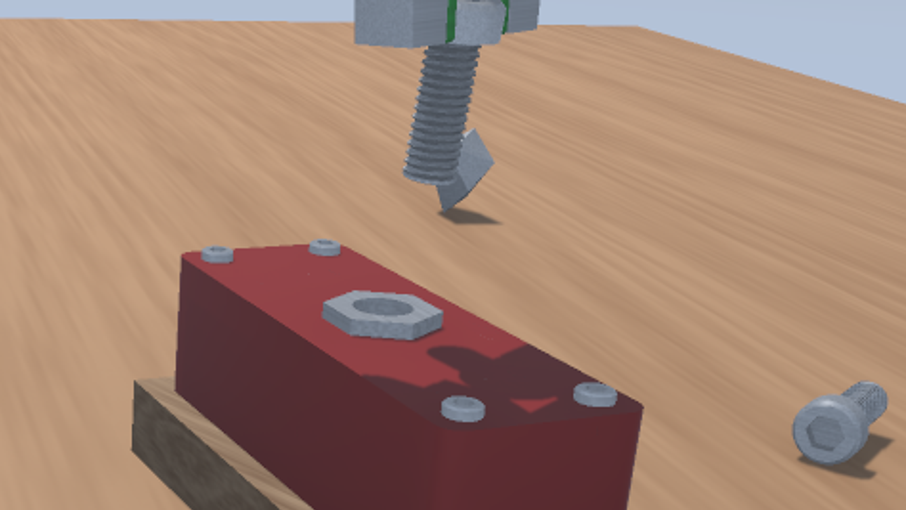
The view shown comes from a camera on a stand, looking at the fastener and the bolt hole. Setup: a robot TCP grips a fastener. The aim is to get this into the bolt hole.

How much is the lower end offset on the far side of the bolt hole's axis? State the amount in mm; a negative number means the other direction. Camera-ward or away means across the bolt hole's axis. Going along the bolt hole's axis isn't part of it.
-3.2

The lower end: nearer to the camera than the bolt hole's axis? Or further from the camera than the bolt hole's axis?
nearer

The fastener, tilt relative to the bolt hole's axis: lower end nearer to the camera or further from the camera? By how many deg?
3° further

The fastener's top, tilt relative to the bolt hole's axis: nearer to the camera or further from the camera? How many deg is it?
3° nearer

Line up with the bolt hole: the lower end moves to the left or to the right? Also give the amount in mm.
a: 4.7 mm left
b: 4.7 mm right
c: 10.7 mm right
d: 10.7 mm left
a

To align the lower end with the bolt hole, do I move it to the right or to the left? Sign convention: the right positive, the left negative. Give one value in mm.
-4.7

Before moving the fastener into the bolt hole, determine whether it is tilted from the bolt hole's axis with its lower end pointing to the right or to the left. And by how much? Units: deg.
4° left

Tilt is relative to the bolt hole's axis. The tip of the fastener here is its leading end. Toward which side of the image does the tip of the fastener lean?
Left
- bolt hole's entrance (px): (383, 306)
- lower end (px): (428, 178)
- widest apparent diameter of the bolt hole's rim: 62 px
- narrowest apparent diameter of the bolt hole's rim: 17 px
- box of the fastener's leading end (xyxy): [402, 170, 455, 185]
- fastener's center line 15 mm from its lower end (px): (447, 73)
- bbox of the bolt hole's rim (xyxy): [352, 298, 413, 315]
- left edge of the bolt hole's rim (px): (352, 304)
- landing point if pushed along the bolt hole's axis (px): (413, 315)
